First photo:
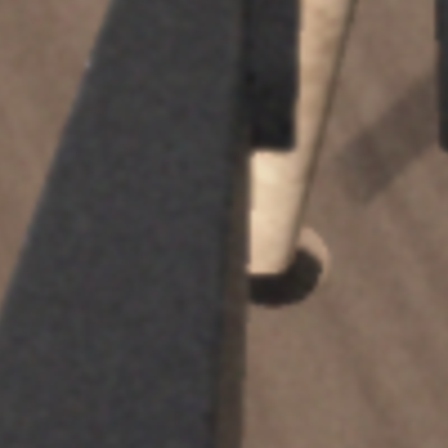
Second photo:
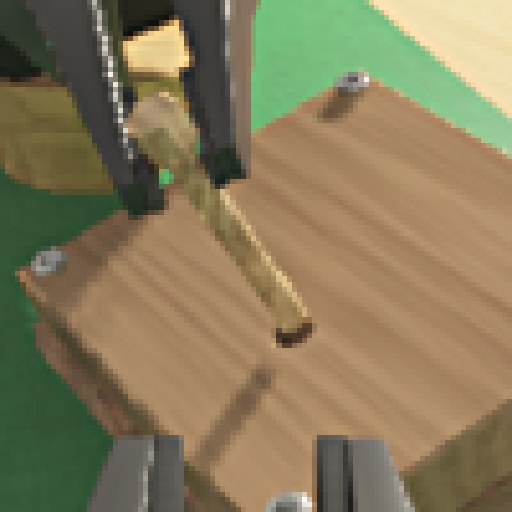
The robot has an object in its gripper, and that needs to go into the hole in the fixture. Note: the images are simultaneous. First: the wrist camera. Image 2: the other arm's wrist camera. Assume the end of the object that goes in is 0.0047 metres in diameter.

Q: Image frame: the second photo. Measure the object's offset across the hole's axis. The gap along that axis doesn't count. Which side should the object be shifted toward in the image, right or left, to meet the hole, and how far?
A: Left, 0.8 mm
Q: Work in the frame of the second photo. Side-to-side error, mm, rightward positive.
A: 0.8 mm
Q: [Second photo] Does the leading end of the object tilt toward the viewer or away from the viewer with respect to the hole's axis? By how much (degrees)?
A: away, 5 degrees
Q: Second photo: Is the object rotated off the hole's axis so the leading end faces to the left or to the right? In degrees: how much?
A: right, 13 degrees
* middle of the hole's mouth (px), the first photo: [275, 263]
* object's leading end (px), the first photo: [261, 247]
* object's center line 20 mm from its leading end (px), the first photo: [309, 38]
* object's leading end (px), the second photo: [293, 319]
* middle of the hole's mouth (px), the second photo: [292, 331]
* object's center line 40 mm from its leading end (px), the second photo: [168, 140]
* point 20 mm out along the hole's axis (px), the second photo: [259, 232]
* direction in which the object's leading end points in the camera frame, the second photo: [0.45, 0.49, 0.74]
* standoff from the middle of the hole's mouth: 2.2 mm
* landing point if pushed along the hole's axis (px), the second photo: [296, 329]
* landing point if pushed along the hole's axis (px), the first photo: [263, 265]
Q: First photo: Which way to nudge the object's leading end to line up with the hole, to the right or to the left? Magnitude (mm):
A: right, 0.8 mm
